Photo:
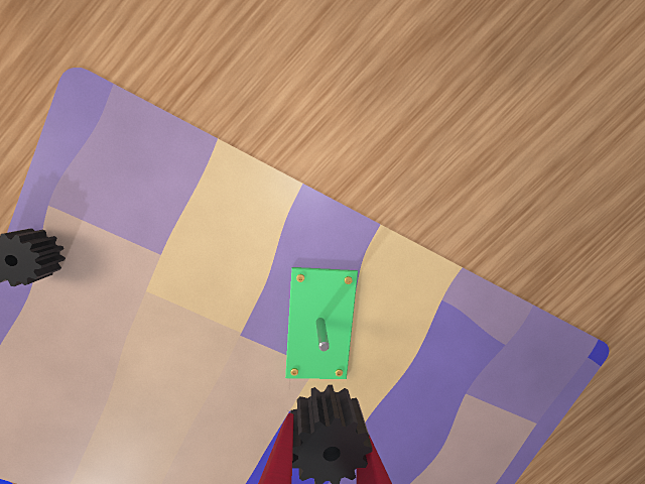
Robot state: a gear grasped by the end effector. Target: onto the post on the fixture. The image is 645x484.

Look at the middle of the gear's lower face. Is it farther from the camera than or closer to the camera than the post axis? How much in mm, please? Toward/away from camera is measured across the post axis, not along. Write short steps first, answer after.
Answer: Leading end at (325, 416), post at (324, 347)
Gap along the axis ≈ 43.7 mm
Pushed straight on, it lands at (318, 352)
Its miss has a component of 4.6 px farther from the camera
Scale that way ≈ 1.74 px/mm
Offset = 4.6 / 1.74 = 2.6 mm
Final answer: Farther, 2.6 mm

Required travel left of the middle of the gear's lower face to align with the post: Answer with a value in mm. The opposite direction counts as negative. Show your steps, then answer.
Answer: Leading end at (325, 416), post at (324, 347)
Gap along the axis ≈ 43.7 mm
Pushed straight on, it lands at (318, 352)
Its miss has a component of 6.3 px left
Scale that way ≈ 1.94 px/mm
Offset = 6.3 / 1.94 = 3.2 mm
Final answer: -3.2

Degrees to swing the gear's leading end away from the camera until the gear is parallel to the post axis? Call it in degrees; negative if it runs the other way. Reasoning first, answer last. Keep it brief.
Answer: If it were straight, the gear would be seen about 42° from end-on
It's seen about 42° from end-on
Its back end leans 42 - 42 = 0°
Final answer: 0

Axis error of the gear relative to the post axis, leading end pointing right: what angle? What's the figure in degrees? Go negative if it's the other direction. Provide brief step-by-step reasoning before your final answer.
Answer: Leading end at (325, 416)
10 mm back along its center line: (329, 438)
If it were straight, that would be at (328, 438)
The difference has a component of 1.0 px right
At about 2.88 px/mm, that's 1.0 / 2.88 = 0.3 mm
Its back end leans asin(0.3 / 10) = 2° that way, so its leading end points left
Final answer: -2

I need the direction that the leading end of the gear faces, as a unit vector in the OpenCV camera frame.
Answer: [-0.12, -0.22, 0.97]

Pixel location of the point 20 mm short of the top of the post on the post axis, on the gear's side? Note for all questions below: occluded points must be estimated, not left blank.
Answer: (327, 370)

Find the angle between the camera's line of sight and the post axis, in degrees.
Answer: 31°
